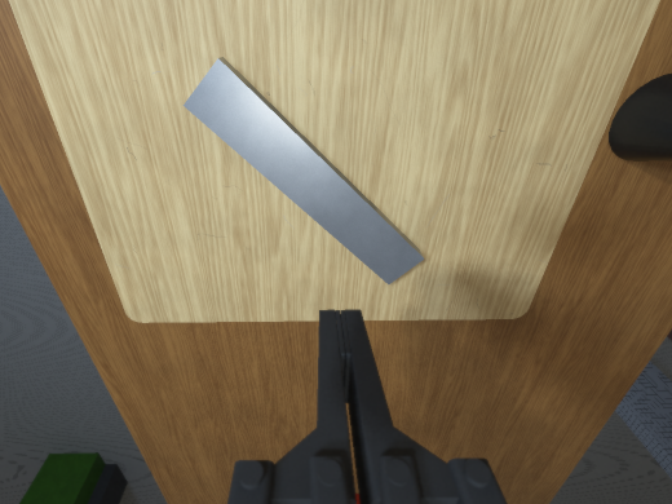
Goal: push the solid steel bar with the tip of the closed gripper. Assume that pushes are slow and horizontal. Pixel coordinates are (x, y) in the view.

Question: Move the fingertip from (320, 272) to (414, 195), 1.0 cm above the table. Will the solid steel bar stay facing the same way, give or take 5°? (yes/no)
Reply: no
